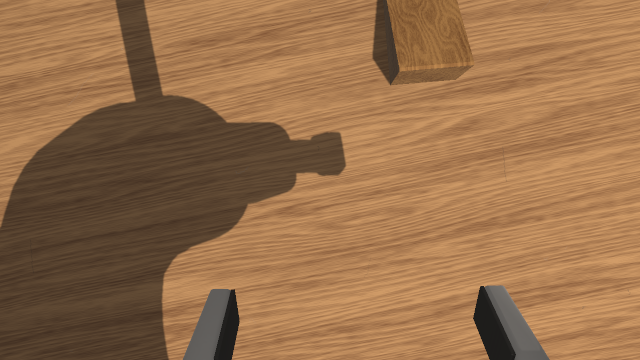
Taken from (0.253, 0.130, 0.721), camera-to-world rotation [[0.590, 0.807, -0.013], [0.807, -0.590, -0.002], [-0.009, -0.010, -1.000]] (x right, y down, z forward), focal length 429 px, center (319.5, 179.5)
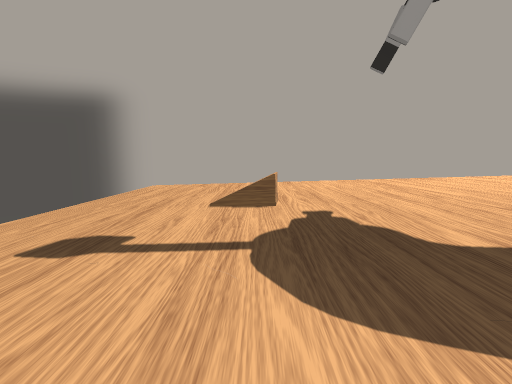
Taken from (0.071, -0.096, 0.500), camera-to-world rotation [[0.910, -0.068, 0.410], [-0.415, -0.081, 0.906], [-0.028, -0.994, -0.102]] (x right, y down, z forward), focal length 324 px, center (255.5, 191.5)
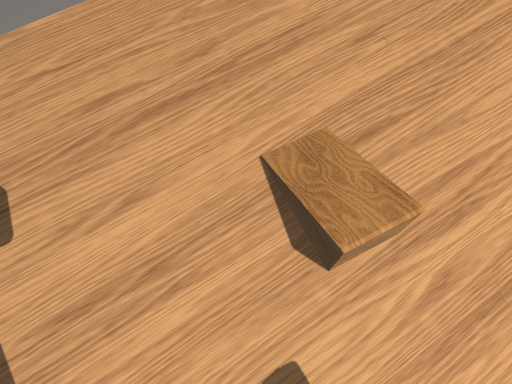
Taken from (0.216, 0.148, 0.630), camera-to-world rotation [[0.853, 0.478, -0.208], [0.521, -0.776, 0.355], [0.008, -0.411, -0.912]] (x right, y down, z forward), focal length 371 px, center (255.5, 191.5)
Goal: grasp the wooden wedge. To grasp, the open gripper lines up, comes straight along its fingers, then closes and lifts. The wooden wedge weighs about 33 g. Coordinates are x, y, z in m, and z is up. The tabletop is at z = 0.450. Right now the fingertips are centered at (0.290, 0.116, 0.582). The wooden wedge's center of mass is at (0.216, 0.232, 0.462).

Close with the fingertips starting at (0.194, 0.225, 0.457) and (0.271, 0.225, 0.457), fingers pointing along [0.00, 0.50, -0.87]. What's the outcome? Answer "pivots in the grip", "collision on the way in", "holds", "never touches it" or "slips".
collision on the way in
